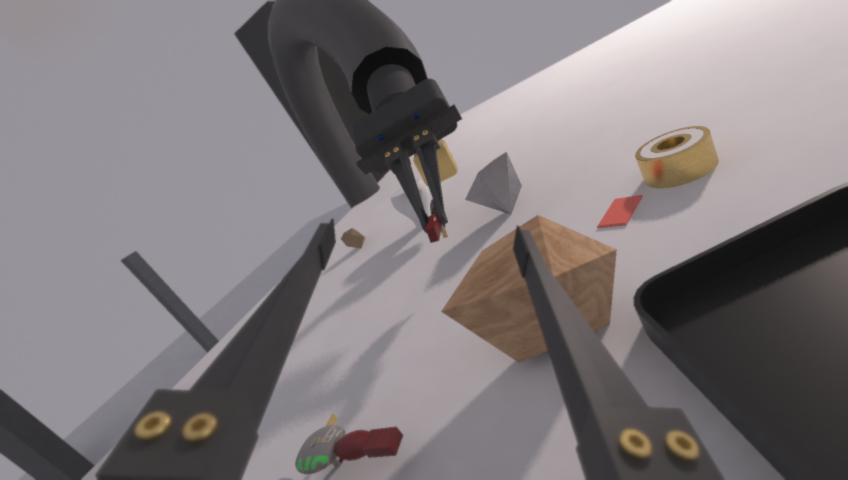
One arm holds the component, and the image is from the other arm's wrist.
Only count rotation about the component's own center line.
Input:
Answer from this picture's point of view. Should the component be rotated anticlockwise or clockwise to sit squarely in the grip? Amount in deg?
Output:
11 degrees anticlockwise

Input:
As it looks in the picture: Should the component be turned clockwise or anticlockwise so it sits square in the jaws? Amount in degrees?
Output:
11 degrees anticlockwise

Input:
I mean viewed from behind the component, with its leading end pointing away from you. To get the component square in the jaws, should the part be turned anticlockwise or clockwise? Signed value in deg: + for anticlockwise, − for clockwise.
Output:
-11

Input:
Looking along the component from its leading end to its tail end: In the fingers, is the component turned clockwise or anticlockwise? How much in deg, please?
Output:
11 degrees clockwise
